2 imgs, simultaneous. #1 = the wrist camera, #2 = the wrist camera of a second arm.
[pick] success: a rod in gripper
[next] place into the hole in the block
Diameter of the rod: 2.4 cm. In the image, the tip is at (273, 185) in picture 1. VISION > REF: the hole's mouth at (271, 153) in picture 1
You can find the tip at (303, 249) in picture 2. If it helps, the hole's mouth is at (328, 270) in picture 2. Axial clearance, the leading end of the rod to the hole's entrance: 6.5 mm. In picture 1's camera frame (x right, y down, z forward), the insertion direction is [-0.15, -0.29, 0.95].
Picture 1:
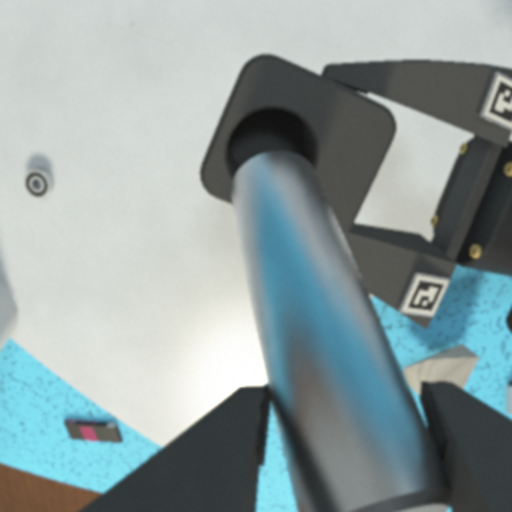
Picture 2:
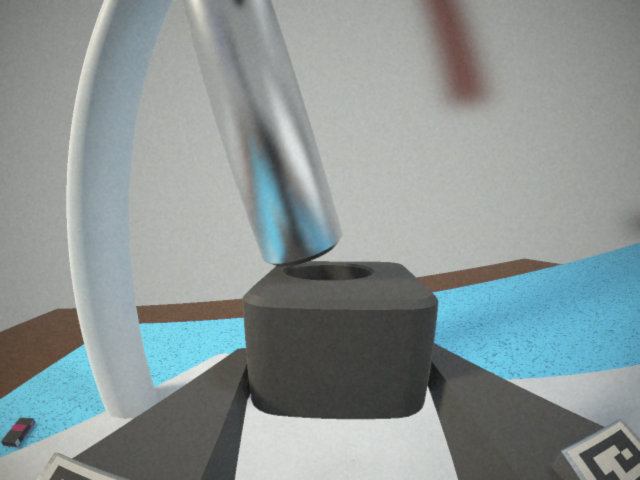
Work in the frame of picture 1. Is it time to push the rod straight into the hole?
No. Tilt the rod's rear end 6° left and 20° up in the image, pivoting on its tip. Move the rod 8 mm up in the image. Then slide it straight in.
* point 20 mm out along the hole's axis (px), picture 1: (276, 167)
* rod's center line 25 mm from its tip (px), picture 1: (291, 244)
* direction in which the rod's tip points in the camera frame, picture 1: [-0.24, -0.59, 0.77]
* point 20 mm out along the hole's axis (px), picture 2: (329, 202)
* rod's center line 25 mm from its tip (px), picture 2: (276, 165)
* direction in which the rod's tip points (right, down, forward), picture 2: [0.28, 0.91, 0.31]
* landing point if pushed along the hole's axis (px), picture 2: (303, 271)
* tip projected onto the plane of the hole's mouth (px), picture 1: (272, 179)

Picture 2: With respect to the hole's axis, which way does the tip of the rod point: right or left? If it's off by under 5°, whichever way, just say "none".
right
